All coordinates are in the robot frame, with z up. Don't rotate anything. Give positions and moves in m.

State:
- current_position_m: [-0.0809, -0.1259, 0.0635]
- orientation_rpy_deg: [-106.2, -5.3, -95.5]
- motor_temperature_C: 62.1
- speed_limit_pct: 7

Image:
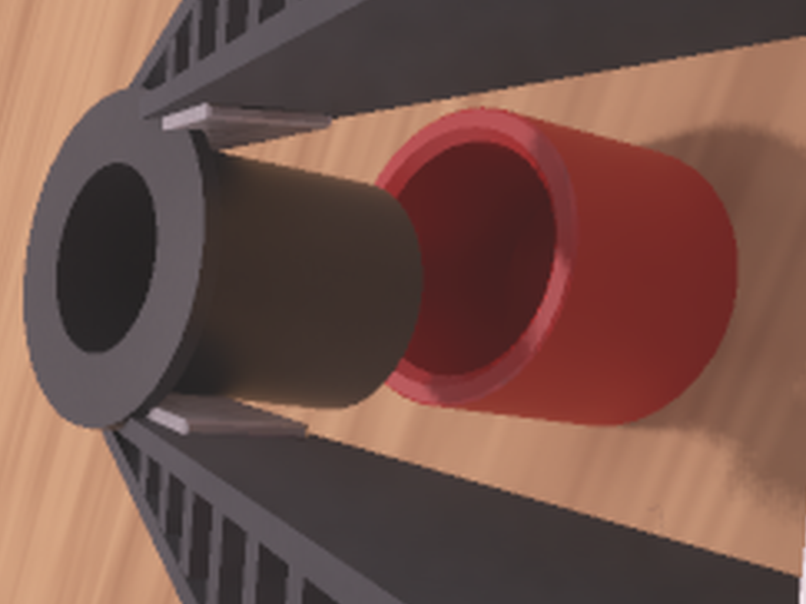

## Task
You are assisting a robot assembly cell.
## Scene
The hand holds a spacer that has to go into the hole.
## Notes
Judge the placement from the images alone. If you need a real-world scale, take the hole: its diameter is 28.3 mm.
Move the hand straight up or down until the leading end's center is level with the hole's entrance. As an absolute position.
[-0.0809, -0.1259, 0.0471]
